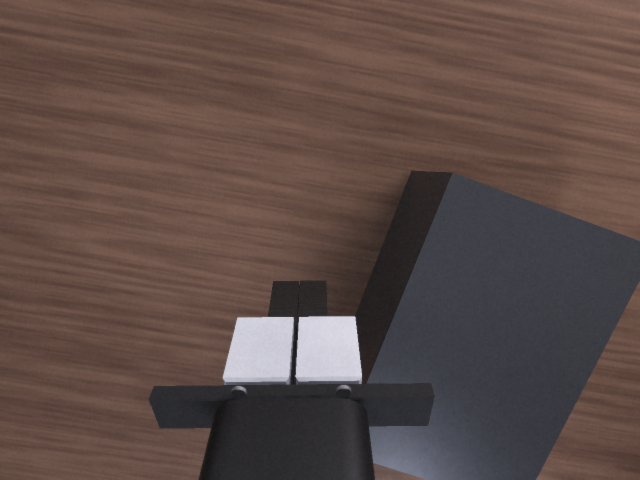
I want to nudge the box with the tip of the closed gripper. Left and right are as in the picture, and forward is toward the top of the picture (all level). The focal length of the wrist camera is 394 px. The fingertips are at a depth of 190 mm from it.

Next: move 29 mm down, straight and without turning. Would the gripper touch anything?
No.
